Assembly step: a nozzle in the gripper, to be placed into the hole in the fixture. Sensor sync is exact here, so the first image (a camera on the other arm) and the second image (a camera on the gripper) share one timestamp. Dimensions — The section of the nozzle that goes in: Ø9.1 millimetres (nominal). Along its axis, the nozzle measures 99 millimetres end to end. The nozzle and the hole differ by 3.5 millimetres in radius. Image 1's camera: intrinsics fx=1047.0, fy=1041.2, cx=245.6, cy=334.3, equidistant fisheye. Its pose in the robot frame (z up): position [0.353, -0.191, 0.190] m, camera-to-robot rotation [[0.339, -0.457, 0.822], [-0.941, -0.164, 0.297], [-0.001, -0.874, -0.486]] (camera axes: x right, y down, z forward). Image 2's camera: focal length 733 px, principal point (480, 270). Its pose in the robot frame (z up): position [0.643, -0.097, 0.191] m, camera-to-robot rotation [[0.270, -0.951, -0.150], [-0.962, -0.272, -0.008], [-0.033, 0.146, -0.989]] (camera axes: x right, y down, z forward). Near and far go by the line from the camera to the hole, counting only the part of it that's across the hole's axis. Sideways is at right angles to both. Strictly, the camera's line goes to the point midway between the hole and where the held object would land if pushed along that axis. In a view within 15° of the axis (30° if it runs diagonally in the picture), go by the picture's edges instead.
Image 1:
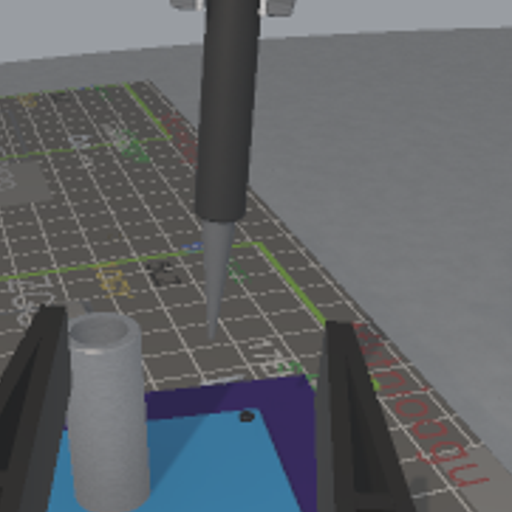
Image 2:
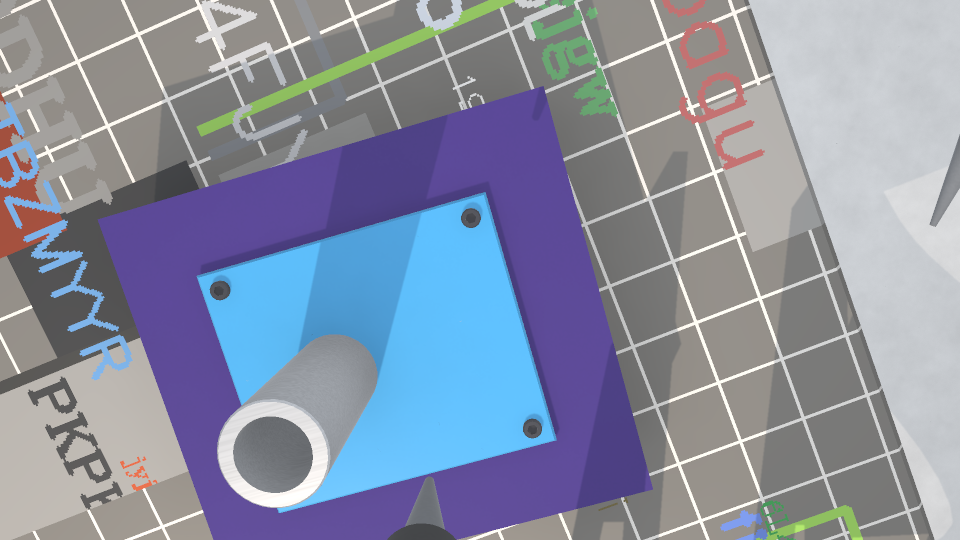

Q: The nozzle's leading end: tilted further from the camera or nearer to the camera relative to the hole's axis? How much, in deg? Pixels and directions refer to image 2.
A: 6° further
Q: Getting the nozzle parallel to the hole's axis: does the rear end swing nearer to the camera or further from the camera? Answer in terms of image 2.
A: further
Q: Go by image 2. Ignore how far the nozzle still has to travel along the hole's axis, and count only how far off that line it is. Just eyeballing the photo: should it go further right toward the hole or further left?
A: It should go further left.
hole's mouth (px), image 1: (99, 330)
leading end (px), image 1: (211, 338)
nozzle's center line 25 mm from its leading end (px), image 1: (217, 250)
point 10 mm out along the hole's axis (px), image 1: (96, 298)
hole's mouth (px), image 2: (272, 455)
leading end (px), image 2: (429, 481)
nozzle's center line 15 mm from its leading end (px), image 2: (426, 511)
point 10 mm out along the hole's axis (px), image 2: (256, 476)
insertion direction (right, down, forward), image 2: [0.03, -0.15, 0.99]
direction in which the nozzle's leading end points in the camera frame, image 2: [-0.04, -0.07, 1.00]
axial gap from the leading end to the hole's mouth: 1.4 mm
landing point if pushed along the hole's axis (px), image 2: (430, 477)
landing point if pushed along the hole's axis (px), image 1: (211, 342)
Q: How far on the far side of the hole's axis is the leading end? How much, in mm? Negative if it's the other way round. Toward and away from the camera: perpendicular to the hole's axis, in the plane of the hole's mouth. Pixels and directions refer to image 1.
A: -9.8
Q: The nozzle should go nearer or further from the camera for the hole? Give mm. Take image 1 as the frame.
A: Further, 9.8 mm.
